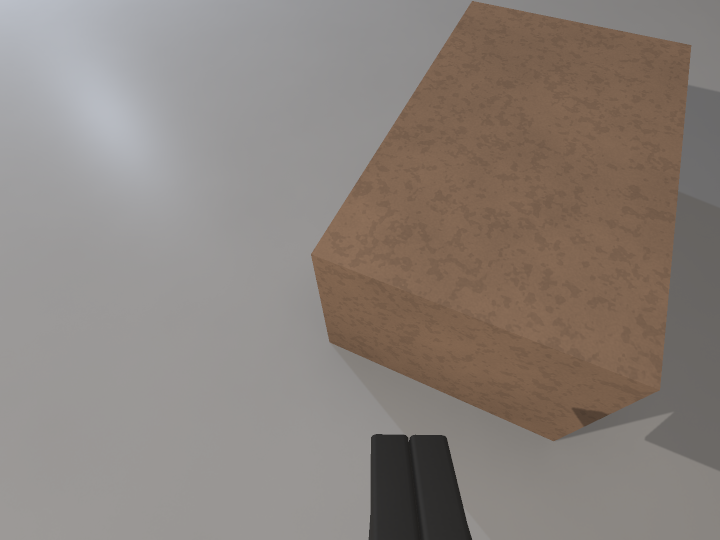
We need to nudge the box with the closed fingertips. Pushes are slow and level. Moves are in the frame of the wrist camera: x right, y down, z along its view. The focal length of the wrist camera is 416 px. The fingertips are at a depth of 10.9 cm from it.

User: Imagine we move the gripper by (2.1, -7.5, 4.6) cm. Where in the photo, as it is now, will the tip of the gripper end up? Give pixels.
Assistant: (450, 207)

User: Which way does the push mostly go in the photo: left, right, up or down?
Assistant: up

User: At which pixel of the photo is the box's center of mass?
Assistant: (508, 195)

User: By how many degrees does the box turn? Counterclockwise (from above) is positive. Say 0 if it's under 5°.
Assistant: -7

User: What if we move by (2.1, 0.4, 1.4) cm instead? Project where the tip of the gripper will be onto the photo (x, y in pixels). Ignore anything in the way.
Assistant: (471, 455)

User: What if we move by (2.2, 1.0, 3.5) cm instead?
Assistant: (459, 447)

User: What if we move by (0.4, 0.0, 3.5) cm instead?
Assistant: (407, 418)

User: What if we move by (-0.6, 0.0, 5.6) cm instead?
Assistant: (376, 399)
